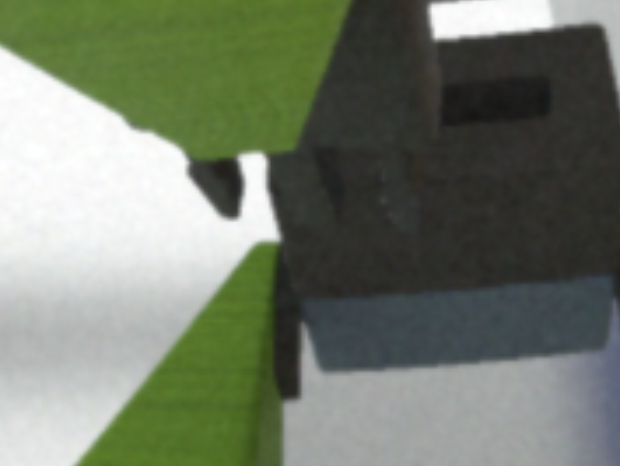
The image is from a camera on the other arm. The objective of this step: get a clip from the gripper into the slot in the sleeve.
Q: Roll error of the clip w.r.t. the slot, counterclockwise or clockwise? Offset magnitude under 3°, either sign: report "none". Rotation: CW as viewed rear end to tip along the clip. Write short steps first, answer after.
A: Across its tip, its midline runs from x=222, y=198 to x=422, y=210
Matched to the slot, that would run from x=220, y=211 to x=422, y=197
So it's rolled about 8° clockwise
Answer: clockwise
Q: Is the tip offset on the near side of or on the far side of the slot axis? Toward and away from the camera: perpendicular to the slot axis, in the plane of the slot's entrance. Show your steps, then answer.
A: Tip at x=320, y=205, slot at x=443, y=105
Gap along the axis ≈ 1.8 mm
Pushed straight in, it lands at x=323, y=216
Its miss has a component of 93.4 px to the near side
Scale that way ≈ 8.46 px/mm
Offset = 93.4 / 8.46 = 11.0 mm
Answer: near side
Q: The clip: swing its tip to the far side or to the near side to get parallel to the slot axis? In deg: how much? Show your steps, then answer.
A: Tip at x=320, y=205
10 mm back along its center line: x=302, y=161
If it were straight, that would be at x=306, y=142
The difference has a component of 17.2 px to the near side
At about 9.44 px/mm, that's 17.2 / 9.44 = 1.8 mm
Its rear end leans asin(1.8 / 10) = 10° that way, so its tip points to the far side
Answer: near side, 10°
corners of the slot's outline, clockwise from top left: x=333, y=92, x=549, y=74, x=555, y=115, x=333, y=134
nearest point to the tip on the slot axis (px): x=442, y=93
